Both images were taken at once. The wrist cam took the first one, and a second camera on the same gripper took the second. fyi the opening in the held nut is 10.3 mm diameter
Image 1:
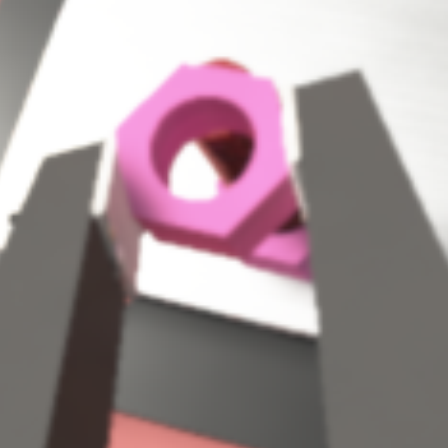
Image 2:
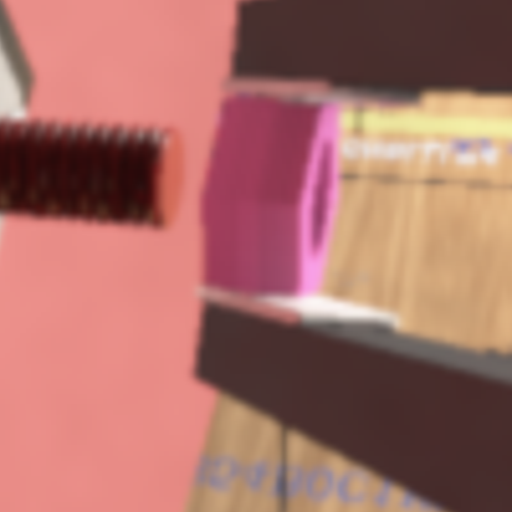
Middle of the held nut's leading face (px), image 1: (222, 178)
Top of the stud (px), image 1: (214, 96)
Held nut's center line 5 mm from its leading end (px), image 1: (211, 159)
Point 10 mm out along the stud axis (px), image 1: (188, 55)
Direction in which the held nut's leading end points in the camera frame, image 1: [0.18, 0.38, 0.91]
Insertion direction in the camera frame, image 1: [0.23, 0.38, 0.90]
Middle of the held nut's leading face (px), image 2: (223, 189)
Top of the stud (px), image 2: (173, 178)
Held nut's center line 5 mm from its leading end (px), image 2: (280, 195)
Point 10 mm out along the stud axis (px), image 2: (278, 185)
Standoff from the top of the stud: 7.5 mm
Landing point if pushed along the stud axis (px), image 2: (139, 183)
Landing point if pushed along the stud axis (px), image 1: (241, 205)
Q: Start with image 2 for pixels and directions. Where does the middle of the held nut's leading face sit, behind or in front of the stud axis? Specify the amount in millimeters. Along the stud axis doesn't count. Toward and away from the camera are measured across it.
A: In front, 13.0 mm
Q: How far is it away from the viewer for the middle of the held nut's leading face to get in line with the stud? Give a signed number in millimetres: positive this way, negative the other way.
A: 13.0
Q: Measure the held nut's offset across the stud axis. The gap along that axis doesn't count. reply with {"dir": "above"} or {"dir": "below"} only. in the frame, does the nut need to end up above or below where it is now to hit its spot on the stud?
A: {"dir": "above"}
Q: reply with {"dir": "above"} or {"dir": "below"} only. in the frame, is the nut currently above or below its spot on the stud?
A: {"dir": "below"}
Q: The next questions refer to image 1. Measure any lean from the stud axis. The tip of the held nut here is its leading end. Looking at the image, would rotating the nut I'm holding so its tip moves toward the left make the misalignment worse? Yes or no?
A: Yes
